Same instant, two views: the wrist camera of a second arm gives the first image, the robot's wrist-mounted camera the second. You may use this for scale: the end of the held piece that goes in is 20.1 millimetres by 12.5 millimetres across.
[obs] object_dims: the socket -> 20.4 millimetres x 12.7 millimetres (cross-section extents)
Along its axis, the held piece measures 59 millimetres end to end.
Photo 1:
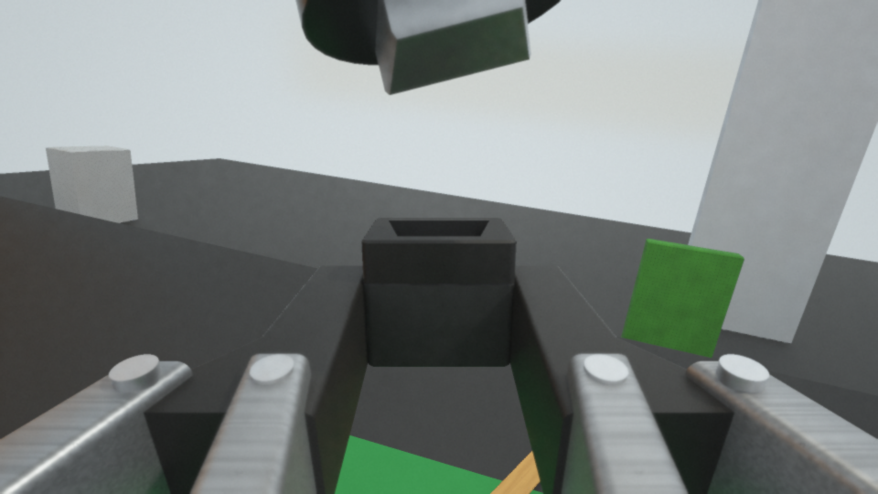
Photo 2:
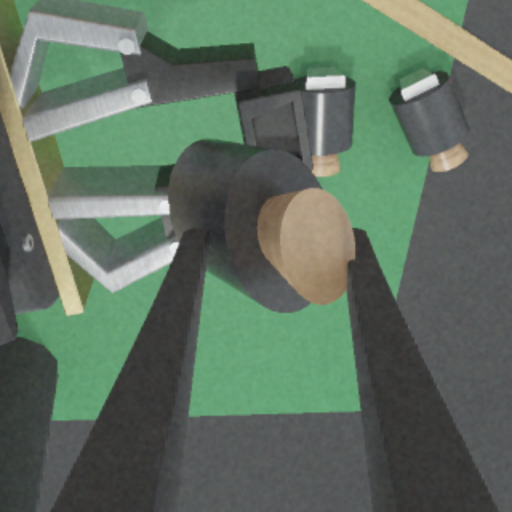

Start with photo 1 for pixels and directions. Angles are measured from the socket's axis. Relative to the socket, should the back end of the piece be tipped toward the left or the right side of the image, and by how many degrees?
Toward the right side, 14 degrees

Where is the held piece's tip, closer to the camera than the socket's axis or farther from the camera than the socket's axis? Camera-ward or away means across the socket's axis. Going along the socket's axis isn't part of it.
closer

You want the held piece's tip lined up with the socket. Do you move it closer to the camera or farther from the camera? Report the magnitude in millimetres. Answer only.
farther, 22.4 mm

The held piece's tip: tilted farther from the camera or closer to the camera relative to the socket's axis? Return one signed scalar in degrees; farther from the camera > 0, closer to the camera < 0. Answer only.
-21

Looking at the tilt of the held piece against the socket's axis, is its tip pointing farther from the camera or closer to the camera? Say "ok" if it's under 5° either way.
closer
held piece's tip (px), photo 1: (459, 53)
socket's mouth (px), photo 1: (439, 227)
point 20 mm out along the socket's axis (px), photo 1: (439, 116)
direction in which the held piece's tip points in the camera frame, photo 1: [0.24, 0.97, -0.09]
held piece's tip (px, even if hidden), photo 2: (207, 203)
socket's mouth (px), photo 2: (277, 137)
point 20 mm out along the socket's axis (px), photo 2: (287, 166)
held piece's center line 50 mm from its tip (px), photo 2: (296, 238)
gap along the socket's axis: 26.6 mm
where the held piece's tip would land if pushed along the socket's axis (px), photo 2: (202, 160)
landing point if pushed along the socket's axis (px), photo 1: (456, 266)

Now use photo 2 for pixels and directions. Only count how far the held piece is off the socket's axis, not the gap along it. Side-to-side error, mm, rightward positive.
-22.6 mm

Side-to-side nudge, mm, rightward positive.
22.6 mm
